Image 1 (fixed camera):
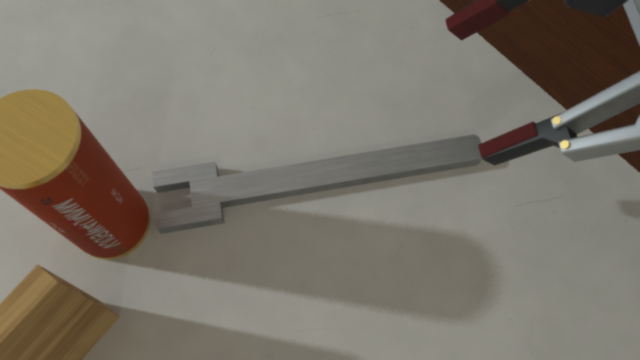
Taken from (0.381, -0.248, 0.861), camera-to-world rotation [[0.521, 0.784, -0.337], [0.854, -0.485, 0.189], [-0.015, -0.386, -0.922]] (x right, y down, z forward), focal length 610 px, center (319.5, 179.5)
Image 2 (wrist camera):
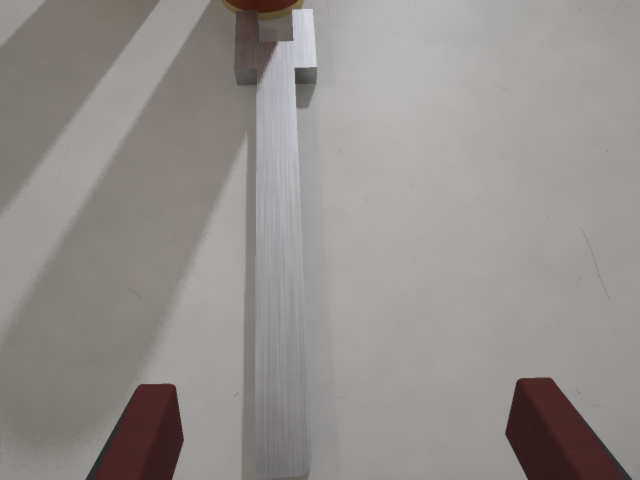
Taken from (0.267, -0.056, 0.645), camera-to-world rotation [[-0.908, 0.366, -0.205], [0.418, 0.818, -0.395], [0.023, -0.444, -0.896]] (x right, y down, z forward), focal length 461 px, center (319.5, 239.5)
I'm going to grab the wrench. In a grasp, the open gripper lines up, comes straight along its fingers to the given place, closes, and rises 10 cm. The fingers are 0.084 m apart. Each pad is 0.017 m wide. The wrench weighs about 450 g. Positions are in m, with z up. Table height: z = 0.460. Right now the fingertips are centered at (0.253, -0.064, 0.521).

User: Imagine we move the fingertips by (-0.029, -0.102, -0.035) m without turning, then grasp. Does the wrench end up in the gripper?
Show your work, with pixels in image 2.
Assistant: Open fingertips: (195, 155) and (394, 155)
Their height above the table: 0.026 m
Way in: clear.
Between the pads: nothing. They close 0.011 m to the side of it.
Answer: No

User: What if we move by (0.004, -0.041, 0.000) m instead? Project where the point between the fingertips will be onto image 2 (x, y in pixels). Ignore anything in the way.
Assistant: (271, 279)
